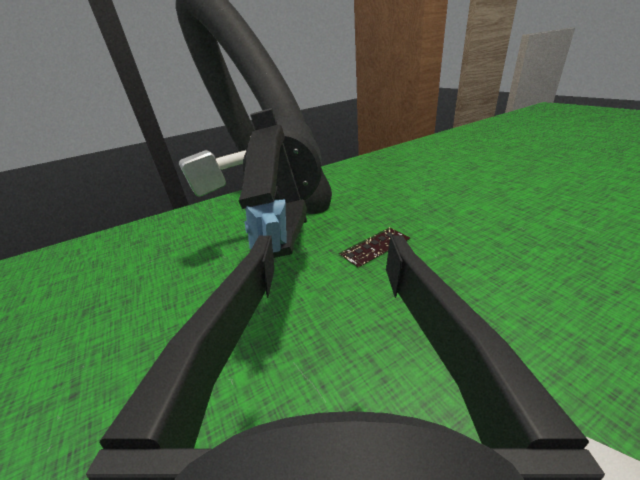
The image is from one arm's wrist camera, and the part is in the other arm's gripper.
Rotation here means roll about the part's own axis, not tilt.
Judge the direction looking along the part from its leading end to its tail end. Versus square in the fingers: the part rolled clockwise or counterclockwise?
clockwise
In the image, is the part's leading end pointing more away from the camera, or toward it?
toward
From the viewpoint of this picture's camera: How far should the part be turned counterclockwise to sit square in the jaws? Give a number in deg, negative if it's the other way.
15.8
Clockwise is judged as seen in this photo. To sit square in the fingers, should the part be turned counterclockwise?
yes
